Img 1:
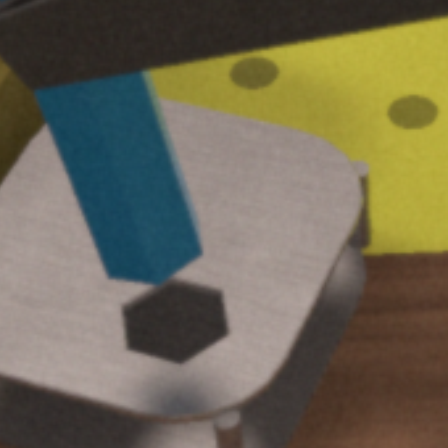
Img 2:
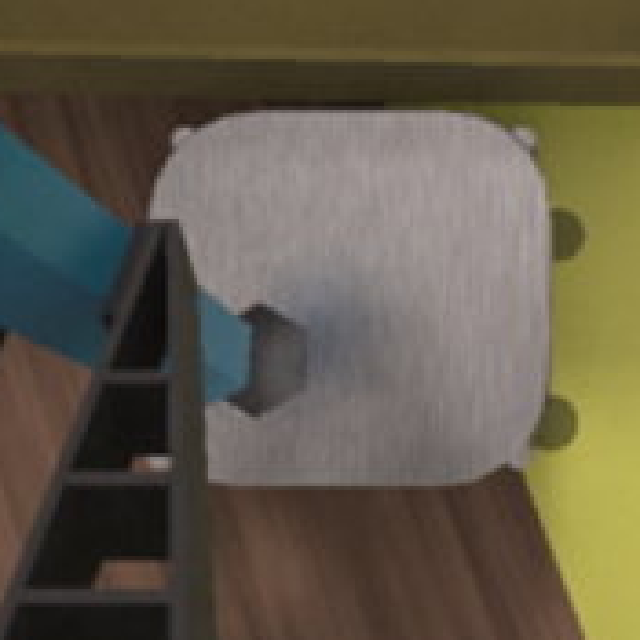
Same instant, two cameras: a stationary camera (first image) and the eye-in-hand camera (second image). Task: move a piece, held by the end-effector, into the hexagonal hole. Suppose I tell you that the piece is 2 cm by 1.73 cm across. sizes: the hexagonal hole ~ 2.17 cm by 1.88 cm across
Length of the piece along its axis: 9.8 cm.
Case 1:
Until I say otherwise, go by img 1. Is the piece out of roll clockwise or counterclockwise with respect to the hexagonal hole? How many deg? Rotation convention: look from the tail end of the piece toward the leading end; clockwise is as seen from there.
0°
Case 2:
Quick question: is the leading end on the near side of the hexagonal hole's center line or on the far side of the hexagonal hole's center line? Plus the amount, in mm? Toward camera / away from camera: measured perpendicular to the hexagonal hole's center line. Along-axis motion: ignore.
near side, 3.2 mm
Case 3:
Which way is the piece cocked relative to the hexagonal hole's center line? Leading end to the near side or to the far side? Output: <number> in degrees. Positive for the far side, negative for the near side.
-4
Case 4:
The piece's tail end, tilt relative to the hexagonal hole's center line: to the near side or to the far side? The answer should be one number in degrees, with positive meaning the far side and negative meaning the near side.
4
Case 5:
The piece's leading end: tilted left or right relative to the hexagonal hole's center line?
right
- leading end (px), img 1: (153, 247)
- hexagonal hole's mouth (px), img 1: (175, 319)
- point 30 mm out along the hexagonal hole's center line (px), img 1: (156, 205)
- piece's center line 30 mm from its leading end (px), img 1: (105, 116)
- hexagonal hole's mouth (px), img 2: (255, 359)
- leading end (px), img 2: (198, 356)
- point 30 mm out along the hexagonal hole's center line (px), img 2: (207, 355)
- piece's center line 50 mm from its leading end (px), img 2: (85, 286)
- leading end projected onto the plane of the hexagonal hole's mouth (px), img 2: (235, 360)
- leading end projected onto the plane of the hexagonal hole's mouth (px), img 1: (167, 333)
